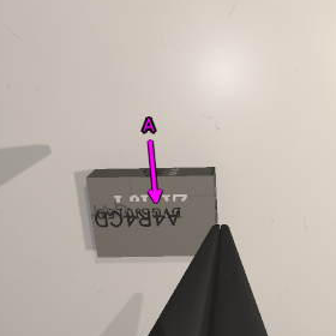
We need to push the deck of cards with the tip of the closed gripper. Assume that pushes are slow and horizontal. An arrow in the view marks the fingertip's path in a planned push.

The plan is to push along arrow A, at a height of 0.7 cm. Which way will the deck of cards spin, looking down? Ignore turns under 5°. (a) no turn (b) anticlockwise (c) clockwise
a
